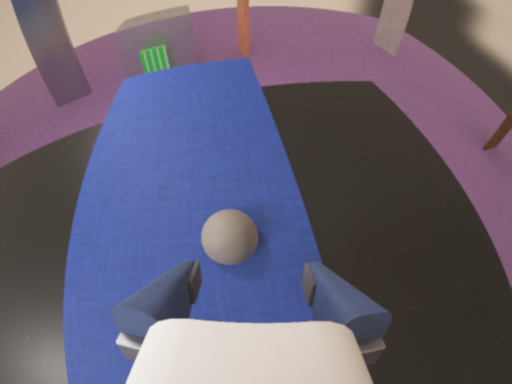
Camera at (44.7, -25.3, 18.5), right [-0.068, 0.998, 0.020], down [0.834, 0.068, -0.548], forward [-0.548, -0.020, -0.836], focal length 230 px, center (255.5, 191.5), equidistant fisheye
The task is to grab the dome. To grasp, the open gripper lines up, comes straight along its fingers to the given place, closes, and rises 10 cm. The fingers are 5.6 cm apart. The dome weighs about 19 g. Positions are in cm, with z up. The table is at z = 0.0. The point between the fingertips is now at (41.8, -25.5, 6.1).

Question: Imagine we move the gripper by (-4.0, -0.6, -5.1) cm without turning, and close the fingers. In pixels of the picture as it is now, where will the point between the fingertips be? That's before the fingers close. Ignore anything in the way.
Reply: (248, 239)

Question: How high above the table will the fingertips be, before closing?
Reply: 1.0 cm

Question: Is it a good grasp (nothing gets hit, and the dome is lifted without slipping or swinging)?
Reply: No.
